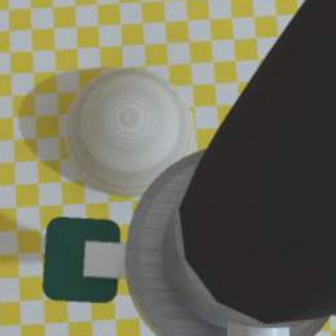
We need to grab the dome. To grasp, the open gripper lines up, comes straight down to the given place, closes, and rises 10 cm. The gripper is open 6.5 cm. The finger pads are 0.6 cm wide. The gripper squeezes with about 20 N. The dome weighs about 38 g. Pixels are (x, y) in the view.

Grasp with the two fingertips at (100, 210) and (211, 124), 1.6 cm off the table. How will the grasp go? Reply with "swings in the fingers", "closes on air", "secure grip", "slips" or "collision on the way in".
slips
